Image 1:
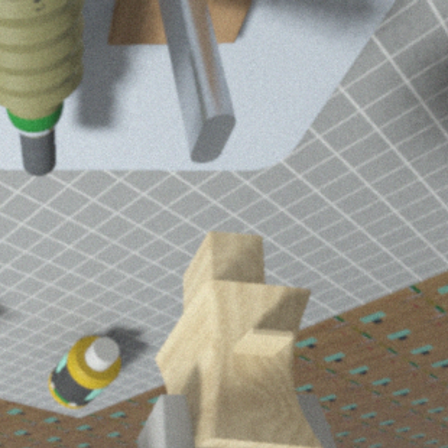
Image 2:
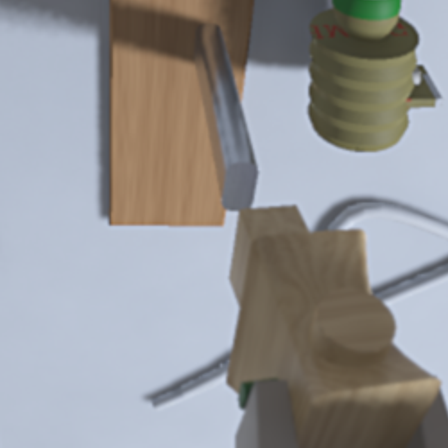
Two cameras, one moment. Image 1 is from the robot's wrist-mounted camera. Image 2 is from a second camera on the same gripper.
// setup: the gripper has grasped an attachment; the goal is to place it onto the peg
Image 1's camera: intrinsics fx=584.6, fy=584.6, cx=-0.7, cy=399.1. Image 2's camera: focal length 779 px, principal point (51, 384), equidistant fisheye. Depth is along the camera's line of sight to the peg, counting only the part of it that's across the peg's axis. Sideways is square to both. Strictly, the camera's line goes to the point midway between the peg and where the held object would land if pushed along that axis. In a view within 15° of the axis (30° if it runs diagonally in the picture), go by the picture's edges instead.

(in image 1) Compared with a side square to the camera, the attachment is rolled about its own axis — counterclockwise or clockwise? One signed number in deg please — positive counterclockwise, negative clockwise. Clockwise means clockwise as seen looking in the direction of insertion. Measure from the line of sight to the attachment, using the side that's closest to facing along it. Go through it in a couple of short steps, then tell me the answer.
Across its leading end, its midline runs from (194, 254) to (246, 259)
Square to the camera, that would run from (193, 259) to (248, 254)
So it's rolled about 21° clockwise
Answer: -21

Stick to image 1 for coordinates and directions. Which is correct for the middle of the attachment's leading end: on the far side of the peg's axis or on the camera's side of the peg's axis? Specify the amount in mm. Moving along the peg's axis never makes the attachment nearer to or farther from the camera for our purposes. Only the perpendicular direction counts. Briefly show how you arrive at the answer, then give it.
Image 1: leading end at (220, 256), peg at (212, 140)
Image 2: leading end at (261, 242), peg at (239, 187)
Let g be the gap along the axis, d the offset away from image 1's camera, and s the offset to the right in image 1
s ≈ -3.4 mm
In image 1 it looks 23.4 mm out along the axis: 0.75 g + 0.66 d + 0.01 s = 23.4
In image 2 it looks 10.6 mm out along the axis: 0.66 g - 0.74 d + 0.14 s = 10.6
Solving: g = 24.9 mm, d = 7.2 mm
Answer: 7.2 mm to the far side

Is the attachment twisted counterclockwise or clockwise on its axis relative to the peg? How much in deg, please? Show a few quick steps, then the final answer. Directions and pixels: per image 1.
Across its leading end, its midline runs from (194, 254) to (246, 259)
Matched to the peg, that would run from (195, 254) to (246, 259)
So it's rolled about 1° counterclockwise
Answer: 1 degree counterclockwise

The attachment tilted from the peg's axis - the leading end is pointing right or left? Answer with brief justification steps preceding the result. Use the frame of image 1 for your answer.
Leading end at (220, 256)
30 mm back along its center line: (224, 386)
If it were straight, that would be at (247, 384)
The difference has a component of 23.1 px left
At about 5.42 px/mm, that's 23.1 / 5.42 = 4.3 mm
Its tail end leans asin(4.3 / 30) = 8° that way, so its leading end points right
Answer: Right
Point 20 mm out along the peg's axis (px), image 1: (229, 214)
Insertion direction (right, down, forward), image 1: [-0.04, -0.93, 0.36]
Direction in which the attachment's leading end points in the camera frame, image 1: [0.10, -0.94, 0.33]
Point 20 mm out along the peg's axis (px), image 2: (253, 254)
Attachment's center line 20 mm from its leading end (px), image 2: (295, 324)
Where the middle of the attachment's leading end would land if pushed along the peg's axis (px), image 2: (243, 158)
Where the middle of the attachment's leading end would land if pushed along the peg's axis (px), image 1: (201, 166)
